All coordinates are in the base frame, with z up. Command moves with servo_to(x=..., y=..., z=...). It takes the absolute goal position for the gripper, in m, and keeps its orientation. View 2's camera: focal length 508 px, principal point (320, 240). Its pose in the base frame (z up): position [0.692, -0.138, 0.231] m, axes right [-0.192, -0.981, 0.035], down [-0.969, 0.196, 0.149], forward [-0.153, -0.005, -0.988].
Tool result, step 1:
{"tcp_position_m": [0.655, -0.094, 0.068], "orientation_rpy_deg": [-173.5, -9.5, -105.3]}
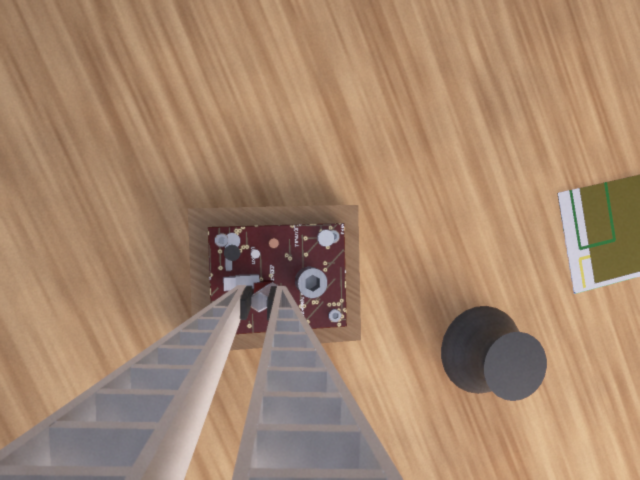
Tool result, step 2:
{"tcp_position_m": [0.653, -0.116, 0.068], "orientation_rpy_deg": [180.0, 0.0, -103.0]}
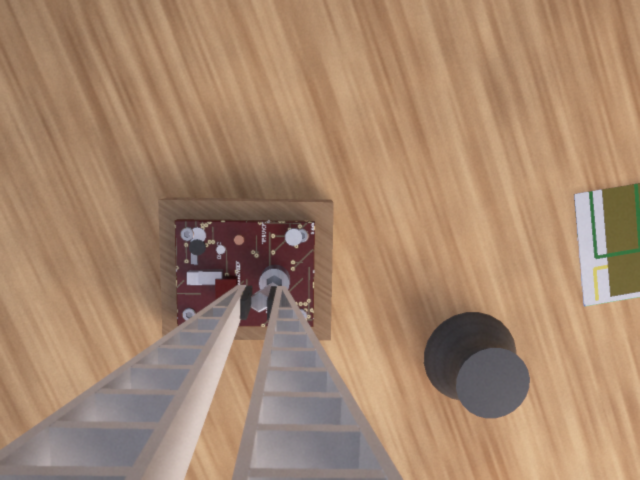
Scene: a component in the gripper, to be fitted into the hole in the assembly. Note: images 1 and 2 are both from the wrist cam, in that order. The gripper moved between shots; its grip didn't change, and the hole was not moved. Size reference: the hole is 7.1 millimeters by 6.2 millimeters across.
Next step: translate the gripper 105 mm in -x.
servo_to(x=0.548, y=-0.116, z=0.068)
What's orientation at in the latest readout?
[180.0, 0.0, -103.0]
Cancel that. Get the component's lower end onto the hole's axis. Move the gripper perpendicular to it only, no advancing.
servo_to(x=0.654, y=-0.116, z=0.068)
